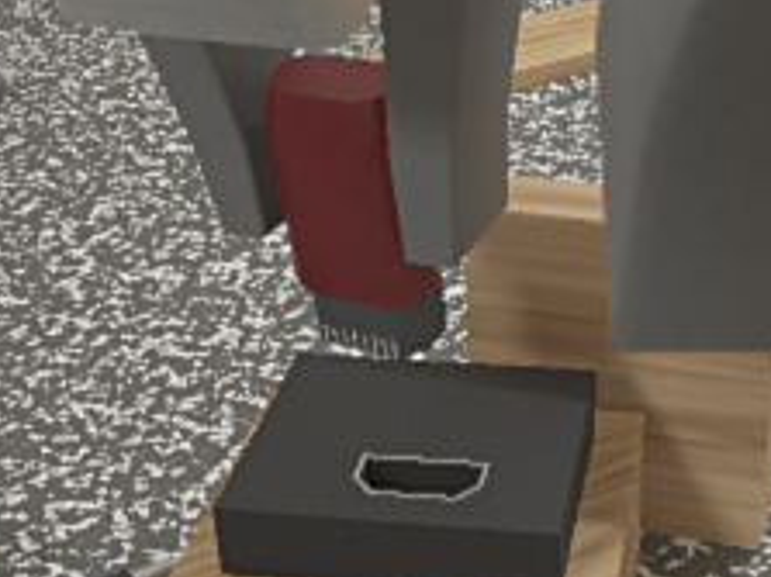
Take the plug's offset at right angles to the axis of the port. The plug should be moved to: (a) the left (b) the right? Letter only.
b

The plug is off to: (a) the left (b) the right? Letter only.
a

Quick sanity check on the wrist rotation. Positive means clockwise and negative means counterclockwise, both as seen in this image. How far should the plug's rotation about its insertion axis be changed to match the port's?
-17°

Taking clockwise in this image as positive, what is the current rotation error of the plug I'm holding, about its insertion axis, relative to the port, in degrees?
+17°

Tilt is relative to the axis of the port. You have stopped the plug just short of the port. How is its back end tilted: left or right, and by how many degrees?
Left, 4°

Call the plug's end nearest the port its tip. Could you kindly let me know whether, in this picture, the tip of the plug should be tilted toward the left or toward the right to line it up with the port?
The tip should be tilted toward the left.

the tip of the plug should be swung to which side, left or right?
left

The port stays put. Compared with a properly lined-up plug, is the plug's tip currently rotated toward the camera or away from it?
The tip is rotated 9° away from the camera.

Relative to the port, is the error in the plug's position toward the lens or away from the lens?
Toward the lens
